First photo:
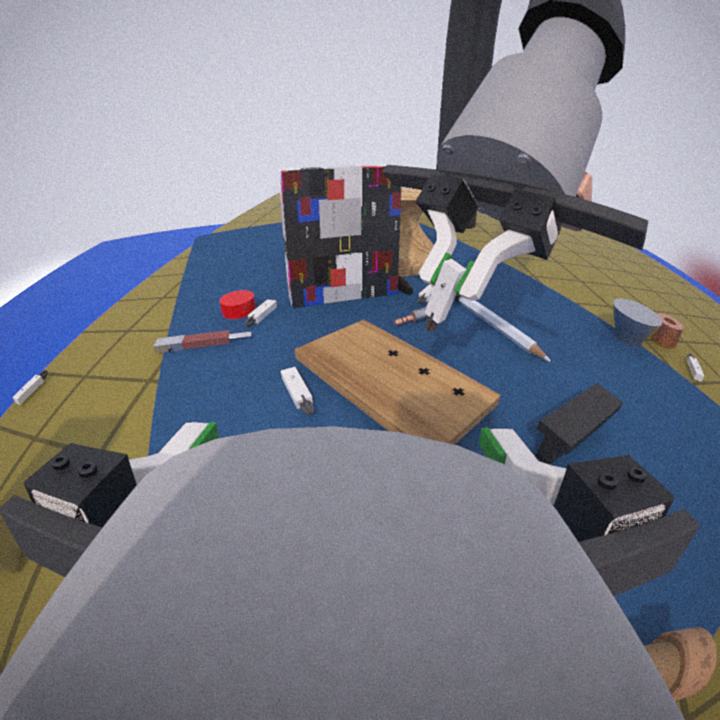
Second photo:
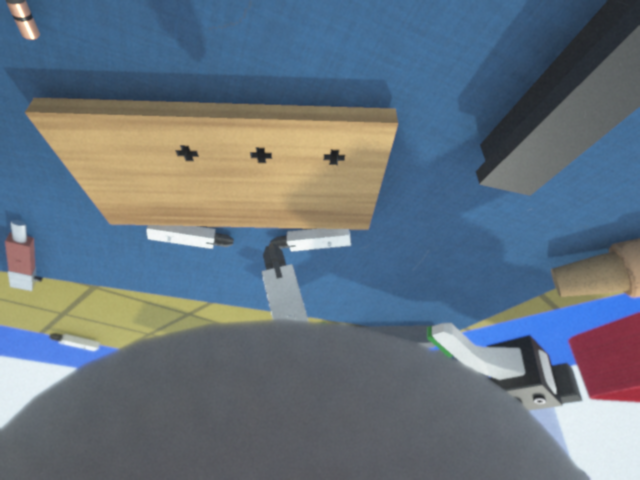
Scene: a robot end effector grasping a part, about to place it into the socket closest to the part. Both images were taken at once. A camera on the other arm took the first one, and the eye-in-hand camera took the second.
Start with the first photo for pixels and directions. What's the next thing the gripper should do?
Swing the part's rear end 13° left and 10° away from the camera, pivoting on its tip. Move the part 7.2 mm away from the camera. Then guide it straight in.
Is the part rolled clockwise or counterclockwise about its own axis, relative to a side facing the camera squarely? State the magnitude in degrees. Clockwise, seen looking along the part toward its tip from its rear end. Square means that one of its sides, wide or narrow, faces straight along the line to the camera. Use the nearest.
Can't tell exactly from this view: probably between 43° clockwise and 6° clockwise. I'd look again from closer, or from another side.
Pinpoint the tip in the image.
[428, 330]
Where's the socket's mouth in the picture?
[423, 371]
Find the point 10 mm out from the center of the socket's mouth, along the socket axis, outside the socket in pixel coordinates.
[426, 354]
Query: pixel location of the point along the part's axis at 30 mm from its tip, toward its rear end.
[451, 274]
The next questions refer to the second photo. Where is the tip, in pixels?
[270, 245]
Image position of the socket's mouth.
[261, 155]
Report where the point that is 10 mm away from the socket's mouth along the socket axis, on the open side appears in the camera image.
[258, 181]
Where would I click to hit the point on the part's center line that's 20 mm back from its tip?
[288, 314]
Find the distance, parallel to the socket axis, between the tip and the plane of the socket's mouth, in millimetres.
27.7 mm
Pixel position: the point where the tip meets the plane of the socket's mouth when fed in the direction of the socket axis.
[276, 169]
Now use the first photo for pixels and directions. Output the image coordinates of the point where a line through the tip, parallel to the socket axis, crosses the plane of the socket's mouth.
[422, 380]
